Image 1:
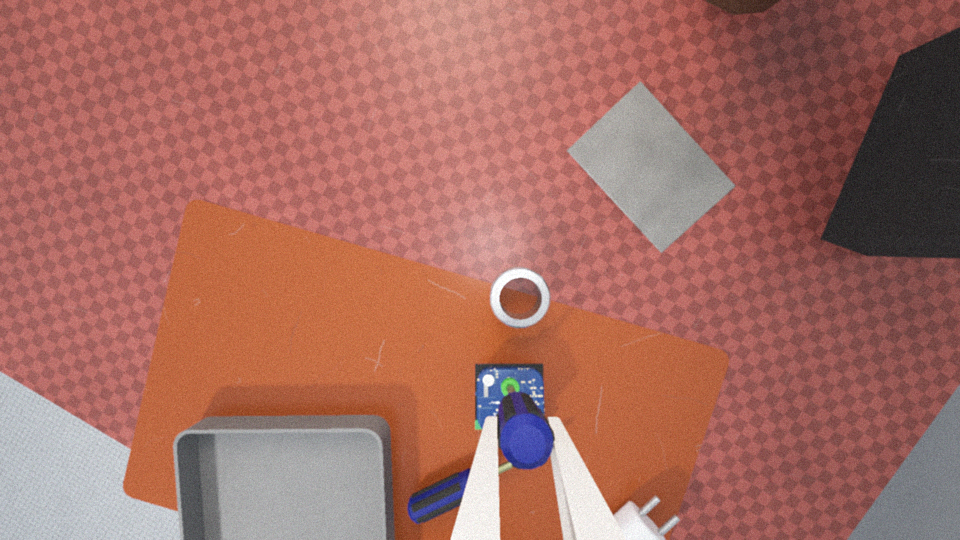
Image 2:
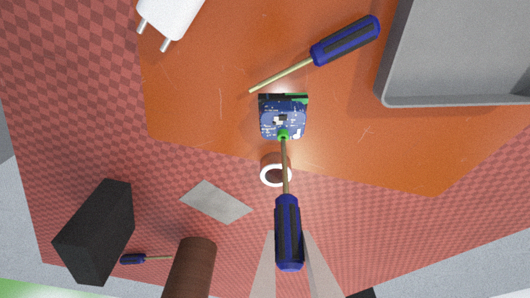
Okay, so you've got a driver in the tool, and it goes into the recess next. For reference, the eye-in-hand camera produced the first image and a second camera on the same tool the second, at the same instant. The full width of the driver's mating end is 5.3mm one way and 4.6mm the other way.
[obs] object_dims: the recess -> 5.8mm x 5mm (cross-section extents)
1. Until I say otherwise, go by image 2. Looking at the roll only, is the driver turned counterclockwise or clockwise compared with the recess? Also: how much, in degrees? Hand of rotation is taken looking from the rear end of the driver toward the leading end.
Unclear from this view: probably between 13° clockwise and 16° counterclockwise. I'd look again from closer, or from another side.

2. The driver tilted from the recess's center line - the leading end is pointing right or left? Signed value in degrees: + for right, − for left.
0
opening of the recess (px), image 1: [510, 388]
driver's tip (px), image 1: [510, 388]
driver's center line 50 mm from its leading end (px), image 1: [515, 405]
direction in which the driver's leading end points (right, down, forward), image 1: [0.03, 0.15, 0.99]
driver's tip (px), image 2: [283, 139]
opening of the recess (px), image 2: [283, 138]
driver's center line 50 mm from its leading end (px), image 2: [285, 184]
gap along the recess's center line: 2.3 mm
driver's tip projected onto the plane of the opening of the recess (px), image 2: [283, 138]
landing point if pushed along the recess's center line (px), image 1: [510, 388]
